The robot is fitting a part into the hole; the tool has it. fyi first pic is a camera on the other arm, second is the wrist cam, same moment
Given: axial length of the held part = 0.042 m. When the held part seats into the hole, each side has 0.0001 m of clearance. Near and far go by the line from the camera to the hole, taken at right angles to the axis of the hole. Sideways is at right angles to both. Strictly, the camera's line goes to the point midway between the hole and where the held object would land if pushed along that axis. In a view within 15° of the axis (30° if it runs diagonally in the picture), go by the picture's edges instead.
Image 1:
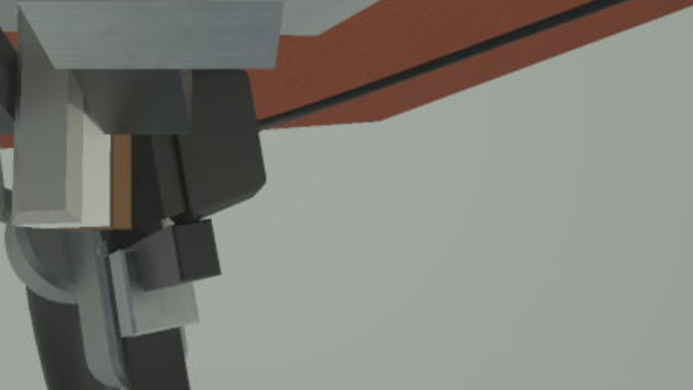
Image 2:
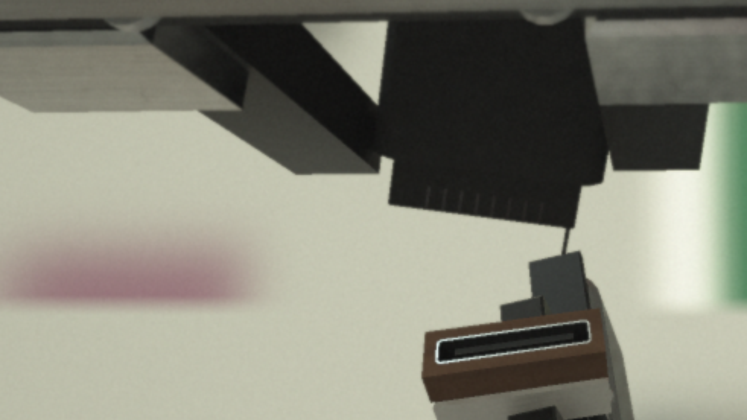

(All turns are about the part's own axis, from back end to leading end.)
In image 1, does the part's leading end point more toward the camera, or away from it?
toward

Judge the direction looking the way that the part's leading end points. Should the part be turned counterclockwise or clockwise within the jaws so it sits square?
clockwise
